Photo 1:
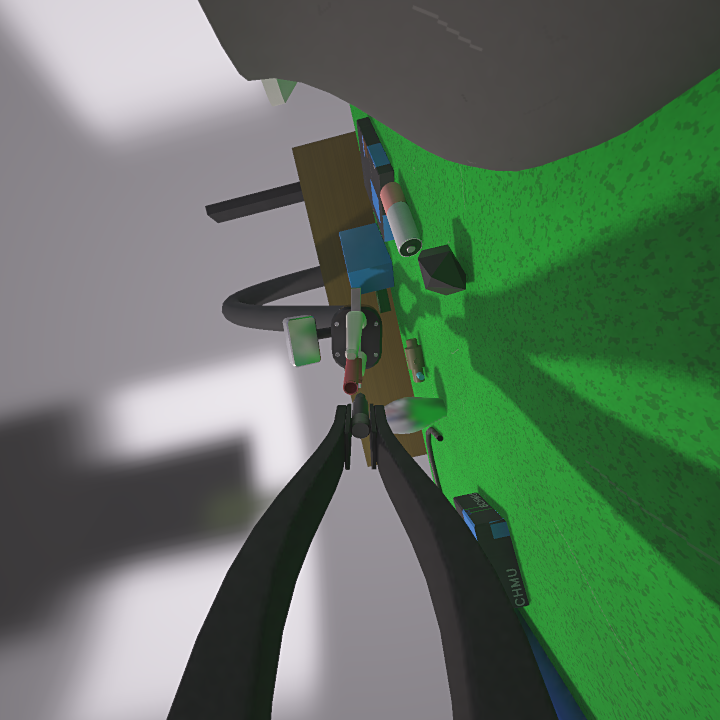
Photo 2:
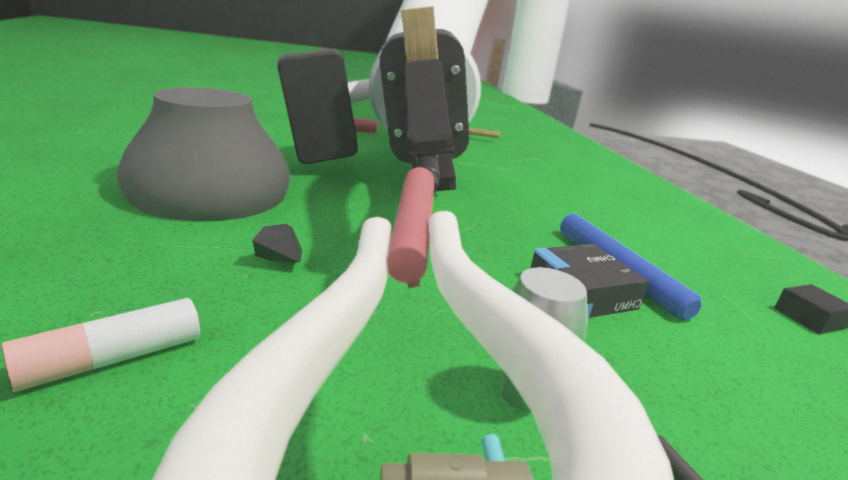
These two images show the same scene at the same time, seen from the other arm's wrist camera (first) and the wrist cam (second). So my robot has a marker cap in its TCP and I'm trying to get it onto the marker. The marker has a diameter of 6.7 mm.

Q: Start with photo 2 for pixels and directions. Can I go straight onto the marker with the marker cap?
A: No. Tilt the marker cap's rear end 3.7 degrees right, pivoting on its leading end. Shift the marker cap 3.1 mm right and 5.7 mm to the far side. Then guide it straight on.
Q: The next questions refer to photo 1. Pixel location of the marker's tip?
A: [360, 394]
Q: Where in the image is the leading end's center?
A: [350, 387]
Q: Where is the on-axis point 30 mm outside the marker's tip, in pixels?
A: [360, 378]
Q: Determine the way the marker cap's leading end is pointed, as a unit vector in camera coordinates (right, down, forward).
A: [0.00, 0.32, -0.95]
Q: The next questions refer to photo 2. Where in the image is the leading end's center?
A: [419, 181]
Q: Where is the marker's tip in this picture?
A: [429, 193]
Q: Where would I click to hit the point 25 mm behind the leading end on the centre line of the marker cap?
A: [415, 211]
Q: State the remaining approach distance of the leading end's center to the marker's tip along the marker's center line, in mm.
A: 3.2 mm
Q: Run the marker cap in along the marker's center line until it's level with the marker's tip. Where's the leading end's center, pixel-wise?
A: [419, 177]
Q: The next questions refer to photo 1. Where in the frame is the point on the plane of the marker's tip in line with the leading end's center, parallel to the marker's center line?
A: [350, 389]
